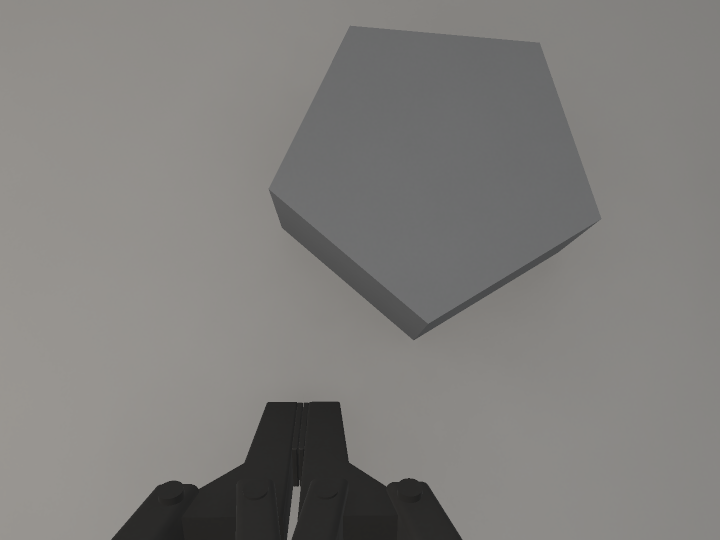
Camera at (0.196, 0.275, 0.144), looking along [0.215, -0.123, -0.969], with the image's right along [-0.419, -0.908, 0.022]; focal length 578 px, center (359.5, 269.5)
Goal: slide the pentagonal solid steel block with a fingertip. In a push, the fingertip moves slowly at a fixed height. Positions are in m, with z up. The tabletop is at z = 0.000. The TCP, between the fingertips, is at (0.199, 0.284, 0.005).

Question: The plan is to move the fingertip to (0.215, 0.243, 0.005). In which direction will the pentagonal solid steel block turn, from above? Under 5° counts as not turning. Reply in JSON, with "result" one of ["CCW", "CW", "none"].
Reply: {"result": "CCW"}
